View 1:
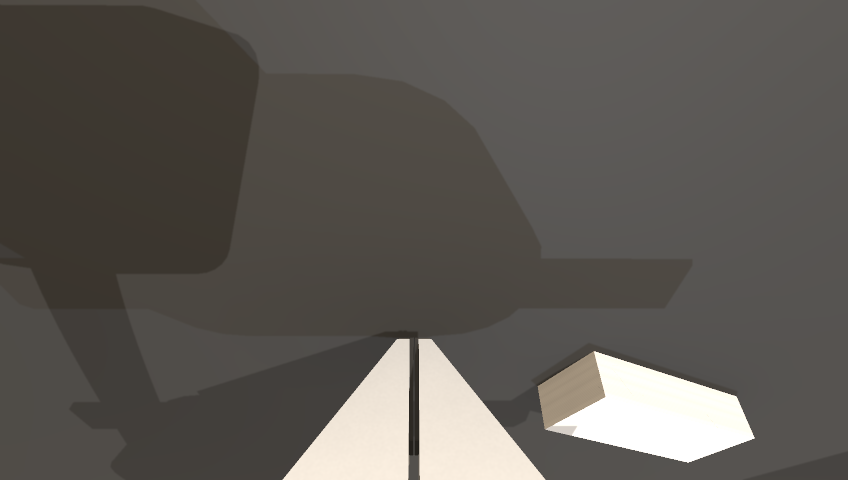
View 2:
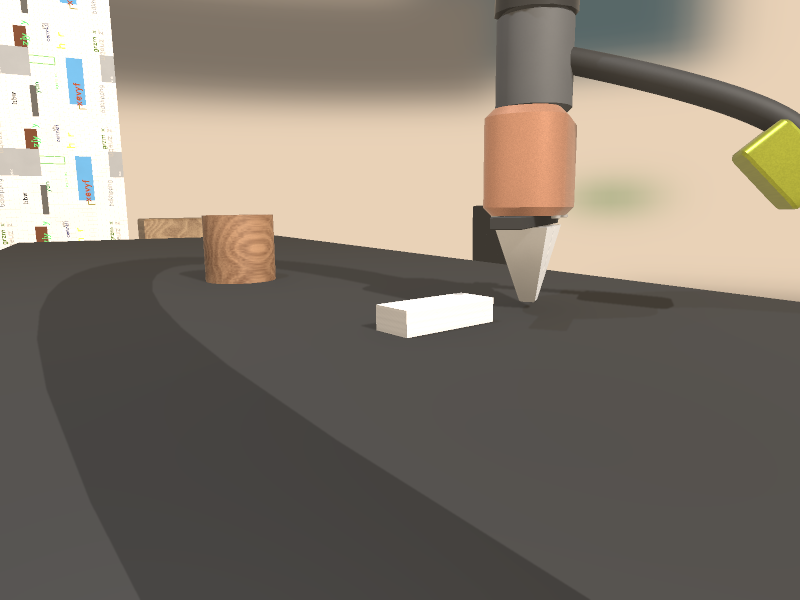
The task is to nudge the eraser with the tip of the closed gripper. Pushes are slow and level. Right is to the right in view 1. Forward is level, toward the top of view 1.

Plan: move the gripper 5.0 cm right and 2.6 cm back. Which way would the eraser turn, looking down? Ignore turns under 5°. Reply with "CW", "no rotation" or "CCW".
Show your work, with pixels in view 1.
The push goes from [414, 346] to [593, 392].
In view 1, it goes mostly right.
The center of mass is at [645, 412]. Projected to the push's height, it's at [643, 404].
The push's line passes through the center of mass.
Pushing right, through the center of mass, slides it with almost no turn.
Answer: no rotation

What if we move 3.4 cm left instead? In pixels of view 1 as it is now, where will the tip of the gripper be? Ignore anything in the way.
[273, 347]

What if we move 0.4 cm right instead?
[431, 346]
